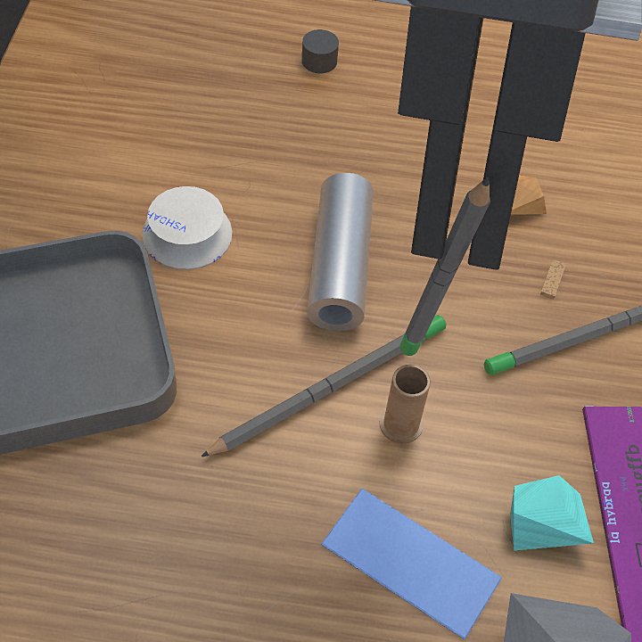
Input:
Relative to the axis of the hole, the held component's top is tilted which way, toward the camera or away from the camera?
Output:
toward
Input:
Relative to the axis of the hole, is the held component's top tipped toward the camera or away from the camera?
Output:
toward
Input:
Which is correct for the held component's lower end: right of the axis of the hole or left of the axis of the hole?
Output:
left
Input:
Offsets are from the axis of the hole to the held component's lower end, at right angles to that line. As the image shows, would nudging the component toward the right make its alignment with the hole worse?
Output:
No
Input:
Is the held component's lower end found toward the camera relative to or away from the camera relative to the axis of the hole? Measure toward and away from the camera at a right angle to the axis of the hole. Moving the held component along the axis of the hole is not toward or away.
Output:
away
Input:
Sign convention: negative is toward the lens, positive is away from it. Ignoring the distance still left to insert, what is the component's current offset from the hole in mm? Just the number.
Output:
11
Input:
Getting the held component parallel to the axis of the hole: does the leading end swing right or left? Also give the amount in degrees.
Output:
5.5° right
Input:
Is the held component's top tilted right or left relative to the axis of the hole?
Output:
right
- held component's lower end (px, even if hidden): (408, 348)
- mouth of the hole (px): (411, 380)
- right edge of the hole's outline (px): (427, 383)
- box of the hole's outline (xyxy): [395, 366, 427, 394]
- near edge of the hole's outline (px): (408, 393)
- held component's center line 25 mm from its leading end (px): (418, 326)
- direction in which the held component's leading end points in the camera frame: [-0.10, 0.41, 0.90]
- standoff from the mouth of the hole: 9 mm
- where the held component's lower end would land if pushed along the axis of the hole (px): (406, 358)
